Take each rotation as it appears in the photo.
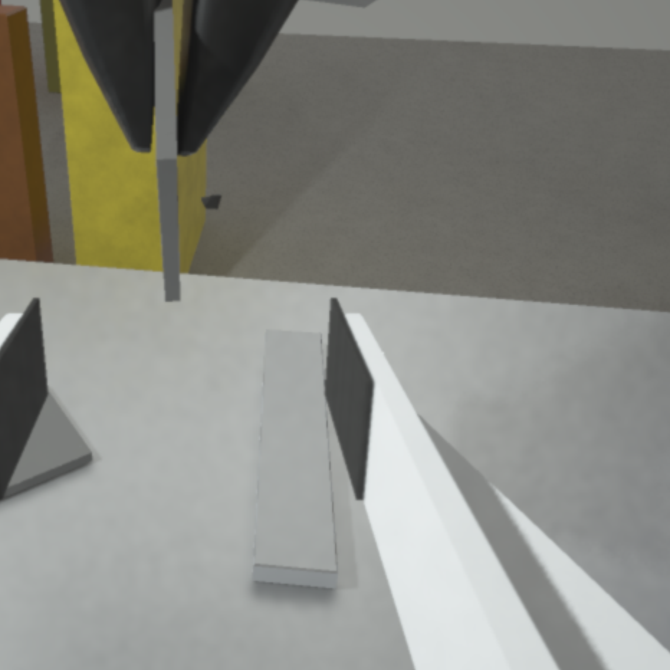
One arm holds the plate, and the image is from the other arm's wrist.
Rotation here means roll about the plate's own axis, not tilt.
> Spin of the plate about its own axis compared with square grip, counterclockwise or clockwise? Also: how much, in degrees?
Counterclockwise, 9 degrees
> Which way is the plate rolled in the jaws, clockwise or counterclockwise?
Counterclockwise
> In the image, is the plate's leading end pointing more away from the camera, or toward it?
Toward
